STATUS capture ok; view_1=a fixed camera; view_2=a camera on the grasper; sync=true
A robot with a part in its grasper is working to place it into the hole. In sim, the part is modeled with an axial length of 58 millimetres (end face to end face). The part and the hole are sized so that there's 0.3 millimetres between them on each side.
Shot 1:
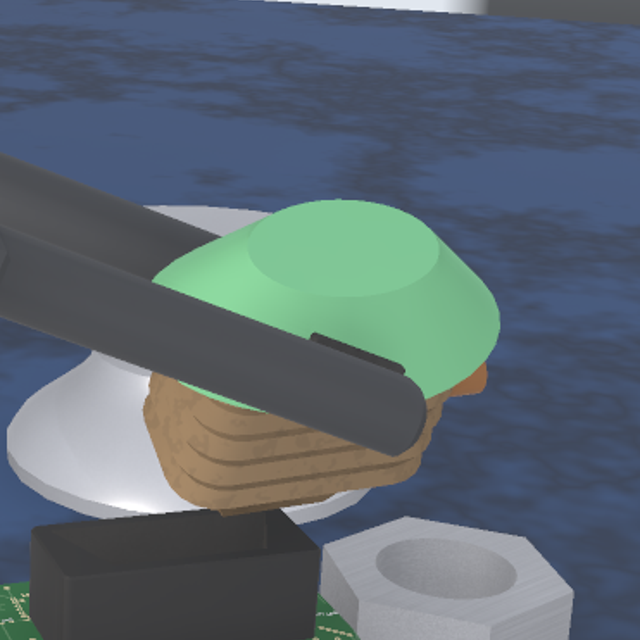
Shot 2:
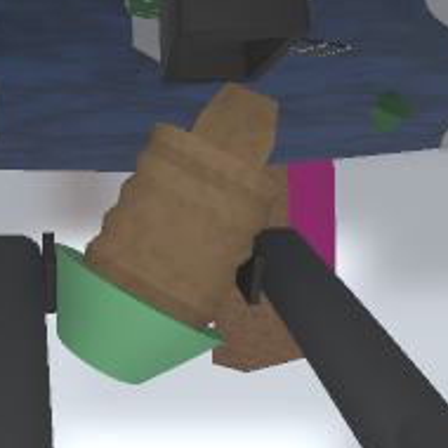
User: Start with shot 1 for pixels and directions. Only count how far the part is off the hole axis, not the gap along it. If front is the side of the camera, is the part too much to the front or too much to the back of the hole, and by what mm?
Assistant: Too much to the back, 12.7 mm.
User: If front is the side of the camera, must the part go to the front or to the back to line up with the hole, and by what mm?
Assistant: To the front, 12.7 mm.
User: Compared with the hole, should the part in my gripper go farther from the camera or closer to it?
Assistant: It should go closer to the camera.
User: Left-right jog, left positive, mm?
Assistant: 14.2 mm
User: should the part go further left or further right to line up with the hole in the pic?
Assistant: further left
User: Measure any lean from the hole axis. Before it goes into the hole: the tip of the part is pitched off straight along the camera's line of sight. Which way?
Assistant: Away from the lens
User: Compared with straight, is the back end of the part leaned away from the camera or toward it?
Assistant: Toward the camera
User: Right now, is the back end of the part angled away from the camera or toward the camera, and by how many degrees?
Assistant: Toward the camera, 29.2 degrees
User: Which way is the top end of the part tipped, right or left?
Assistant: It's tipped right.
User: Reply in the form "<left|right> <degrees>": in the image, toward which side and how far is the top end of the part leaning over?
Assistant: right 8.6
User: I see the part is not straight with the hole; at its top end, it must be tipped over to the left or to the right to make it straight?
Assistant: It must be tipped to the left.
